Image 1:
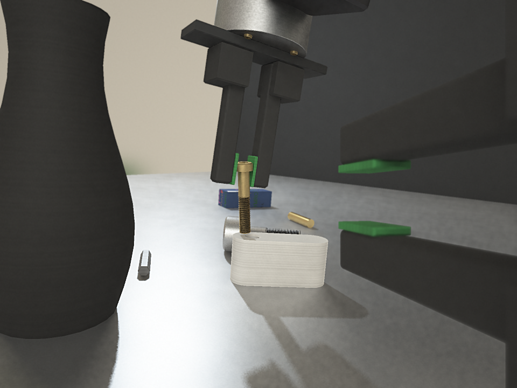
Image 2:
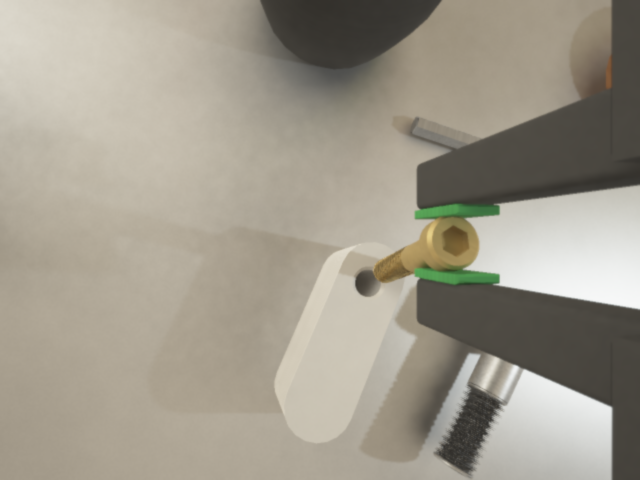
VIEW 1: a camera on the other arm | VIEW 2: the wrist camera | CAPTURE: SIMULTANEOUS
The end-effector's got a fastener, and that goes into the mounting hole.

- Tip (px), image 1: x=245, y=232
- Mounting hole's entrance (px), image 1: x=253, y=236
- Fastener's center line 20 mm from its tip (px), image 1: x=244, y=203
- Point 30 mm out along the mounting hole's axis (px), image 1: x=256, y=192
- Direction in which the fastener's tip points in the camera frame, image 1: [0.01, 0.98, 0.21]
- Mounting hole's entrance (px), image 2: x=369, y=283
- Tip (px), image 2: x=384, y=271
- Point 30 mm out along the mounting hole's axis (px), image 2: x=404, y=283
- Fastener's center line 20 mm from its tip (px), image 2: x=407, y=261
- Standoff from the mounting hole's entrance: 1.9 mm
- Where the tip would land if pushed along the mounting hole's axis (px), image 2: x=382, y=271
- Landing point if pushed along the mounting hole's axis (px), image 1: x=244, y=234
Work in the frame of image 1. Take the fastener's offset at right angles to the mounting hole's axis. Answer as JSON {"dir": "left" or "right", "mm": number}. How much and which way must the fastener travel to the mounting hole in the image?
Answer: {"dir": "right", "mm": 5.7}
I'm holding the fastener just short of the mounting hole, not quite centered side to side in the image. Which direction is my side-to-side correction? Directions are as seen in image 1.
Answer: Rightward.
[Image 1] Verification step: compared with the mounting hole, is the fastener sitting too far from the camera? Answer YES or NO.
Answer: YES
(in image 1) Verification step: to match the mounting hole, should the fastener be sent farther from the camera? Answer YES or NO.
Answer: NO
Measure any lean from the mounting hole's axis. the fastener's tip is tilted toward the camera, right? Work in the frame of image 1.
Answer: no
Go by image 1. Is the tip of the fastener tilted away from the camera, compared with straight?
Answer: Yes
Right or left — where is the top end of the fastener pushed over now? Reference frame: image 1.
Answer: It is pushed over to the left.
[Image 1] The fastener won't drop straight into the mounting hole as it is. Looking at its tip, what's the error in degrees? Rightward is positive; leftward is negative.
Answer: +5°
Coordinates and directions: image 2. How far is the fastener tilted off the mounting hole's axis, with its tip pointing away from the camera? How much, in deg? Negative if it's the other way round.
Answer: 1
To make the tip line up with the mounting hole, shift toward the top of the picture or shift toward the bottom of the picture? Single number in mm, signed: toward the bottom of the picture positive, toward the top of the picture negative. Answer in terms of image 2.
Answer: 3.7
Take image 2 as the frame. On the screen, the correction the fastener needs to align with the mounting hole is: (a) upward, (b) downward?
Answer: (b) downward
